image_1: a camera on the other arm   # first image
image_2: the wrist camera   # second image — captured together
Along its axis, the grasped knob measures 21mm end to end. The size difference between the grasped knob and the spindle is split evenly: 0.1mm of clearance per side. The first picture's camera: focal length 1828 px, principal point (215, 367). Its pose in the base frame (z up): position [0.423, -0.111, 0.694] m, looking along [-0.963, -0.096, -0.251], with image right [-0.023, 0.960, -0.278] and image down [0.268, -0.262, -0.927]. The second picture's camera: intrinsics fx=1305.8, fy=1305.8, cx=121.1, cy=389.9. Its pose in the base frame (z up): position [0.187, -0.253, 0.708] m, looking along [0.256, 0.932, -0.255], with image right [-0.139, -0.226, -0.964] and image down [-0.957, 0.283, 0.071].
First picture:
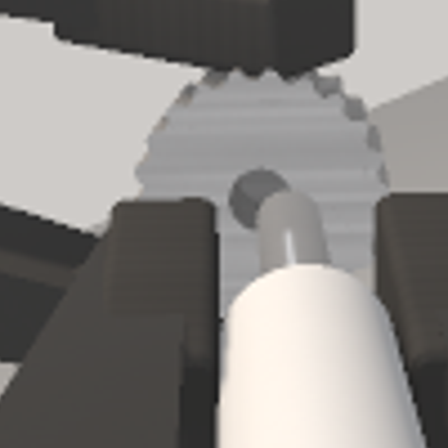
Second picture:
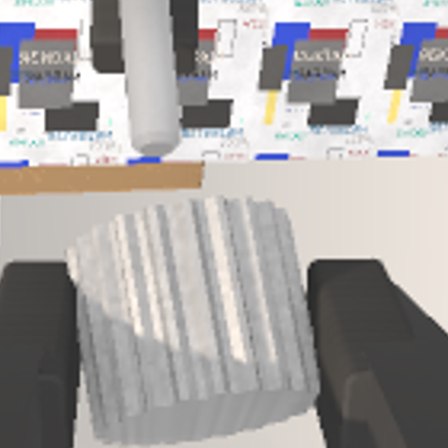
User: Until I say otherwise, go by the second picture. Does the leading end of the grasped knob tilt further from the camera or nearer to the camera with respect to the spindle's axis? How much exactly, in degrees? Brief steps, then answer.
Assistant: If it were straight, the grasped knob would be seen about 68° from end-on
It's seen about 71° from end-on
Its tail end leans 71 - 68 = 3° further from the camera, so its leading end points nearer to the camera
=> Nearer, 3°

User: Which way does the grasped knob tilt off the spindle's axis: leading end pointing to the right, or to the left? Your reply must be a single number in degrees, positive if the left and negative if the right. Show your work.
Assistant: Leading end at (177, 240)
20 mm back along its center line: (207, 408)
If it were straight, that would be at (192, 408)
The difference has a component of 15.5 px to the right
At about 9.04 px/mm, that's 15.5 / 9.04 = 1.7 mm
Its tail end leans asin(1.7 / 20) = 5° that way, so its leading end points to the left
=> 5

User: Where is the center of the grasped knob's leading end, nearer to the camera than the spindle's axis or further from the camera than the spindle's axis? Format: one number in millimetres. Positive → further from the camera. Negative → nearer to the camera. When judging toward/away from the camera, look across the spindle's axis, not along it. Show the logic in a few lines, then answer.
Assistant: The second picture: leading end at (177, 240), spindle at (156, 149)
The first picture: leading end at (260, 200), spindle at (288, 218)
Let g be the gap along the axis, d the offset away from the second picture's camera, and s the offset to the right in the second picture
s ≈ 1.5 mm
In the second picture it looks 10.4 mm out along the axis: 0.9 g + 0.44 d = 10.4
In the first picture it looks -2.5 mm across the axis (right is positive): 0.99 d - 0.16 s = -2.5
Solving: g = 12.7 mm, d = -2.3 mm
=> -2.3

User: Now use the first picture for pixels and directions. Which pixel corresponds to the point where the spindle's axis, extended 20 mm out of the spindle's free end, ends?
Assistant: (281, 169)

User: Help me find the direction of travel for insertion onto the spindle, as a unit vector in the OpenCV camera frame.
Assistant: [0.00, 0.33, -0.94]

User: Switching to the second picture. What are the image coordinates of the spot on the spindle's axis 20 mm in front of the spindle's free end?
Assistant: (170, 308)

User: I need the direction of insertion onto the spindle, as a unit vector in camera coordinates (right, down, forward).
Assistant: [-0.07, -0.96, 0.27]

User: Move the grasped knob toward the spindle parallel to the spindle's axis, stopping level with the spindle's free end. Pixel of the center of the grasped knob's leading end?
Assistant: (168, 139)

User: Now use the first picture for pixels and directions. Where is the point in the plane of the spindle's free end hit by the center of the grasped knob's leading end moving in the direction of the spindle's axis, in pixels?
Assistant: (263, 233)
